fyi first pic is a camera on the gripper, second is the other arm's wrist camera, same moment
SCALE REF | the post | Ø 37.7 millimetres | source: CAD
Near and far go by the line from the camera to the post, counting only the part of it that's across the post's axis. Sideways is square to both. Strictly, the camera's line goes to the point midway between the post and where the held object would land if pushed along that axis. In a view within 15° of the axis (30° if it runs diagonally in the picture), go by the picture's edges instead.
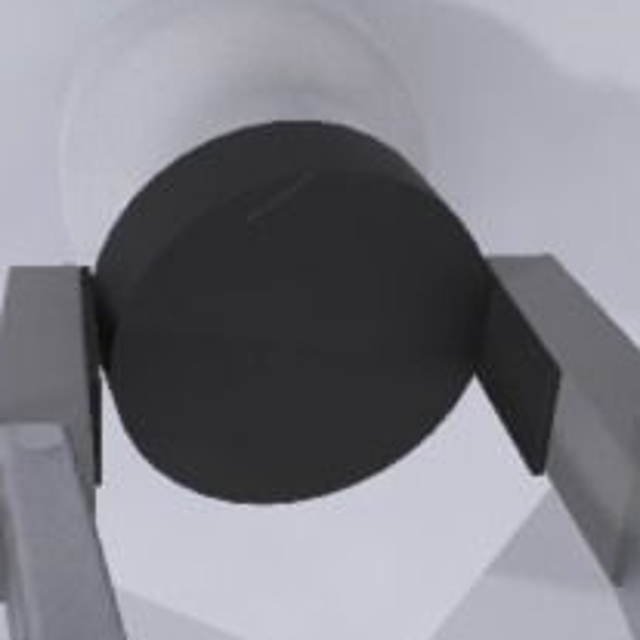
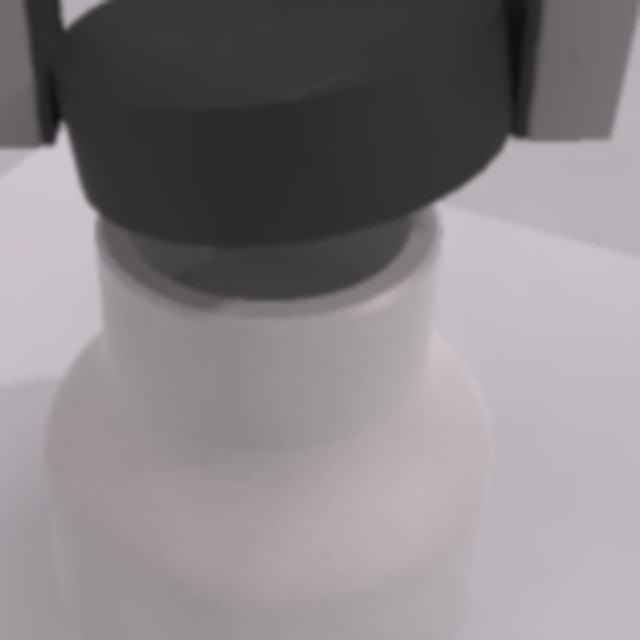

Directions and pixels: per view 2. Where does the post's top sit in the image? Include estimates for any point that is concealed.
(268, 214)

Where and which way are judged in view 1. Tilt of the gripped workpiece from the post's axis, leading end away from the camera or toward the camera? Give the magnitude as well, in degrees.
toward, 8 degrees

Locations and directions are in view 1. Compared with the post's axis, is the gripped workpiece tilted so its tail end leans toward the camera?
no

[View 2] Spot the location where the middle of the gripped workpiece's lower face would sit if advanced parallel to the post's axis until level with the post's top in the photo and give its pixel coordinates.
(291, 224)

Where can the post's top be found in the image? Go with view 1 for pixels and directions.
(275, 269)

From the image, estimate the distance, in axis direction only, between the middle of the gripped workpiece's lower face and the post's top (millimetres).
10.6 mm

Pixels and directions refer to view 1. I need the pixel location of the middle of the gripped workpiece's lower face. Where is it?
(268, 290)

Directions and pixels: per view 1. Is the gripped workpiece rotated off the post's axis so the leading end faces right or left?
left

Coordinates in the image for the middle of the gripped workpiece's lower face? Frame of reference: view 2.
(293, 138)

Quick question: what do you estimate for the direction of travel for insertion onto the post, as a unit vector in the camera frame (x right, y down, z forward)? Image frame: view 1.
[-0.01, -0.46, 0.89]

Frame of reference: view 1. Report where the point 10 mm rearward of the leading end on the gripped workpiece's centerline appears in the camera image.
(293, 333)

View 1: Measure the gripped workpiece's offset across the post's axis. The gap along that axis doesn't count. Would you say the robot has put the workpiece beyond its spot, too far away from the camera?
No

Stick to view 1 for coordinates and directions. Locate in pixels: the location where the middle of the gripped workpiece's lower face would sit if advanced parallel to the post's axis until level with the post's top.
(257, 255)

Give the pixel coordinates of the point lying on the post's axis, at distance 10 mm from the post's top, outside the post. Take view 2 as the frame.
(269, 134)

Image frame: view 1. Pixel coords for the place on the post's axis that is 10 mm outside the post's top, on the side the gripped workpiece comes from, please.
(287, 302)
